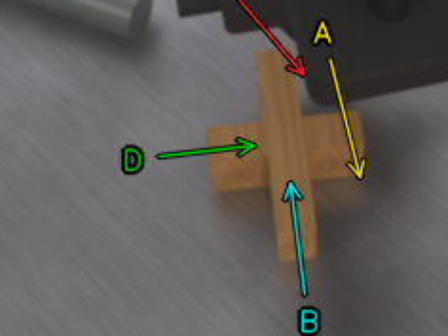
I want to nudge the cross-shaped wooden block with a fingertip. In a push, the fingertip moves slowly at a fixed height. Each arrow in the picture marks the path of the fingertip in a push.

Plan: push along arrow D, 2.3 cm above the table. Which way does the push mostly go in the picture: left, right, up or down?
right

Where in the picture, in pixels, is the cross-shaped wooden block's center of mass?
(285, 151)

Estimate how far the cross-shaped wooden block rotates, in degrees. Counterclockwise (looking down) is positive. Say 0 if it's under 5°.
0
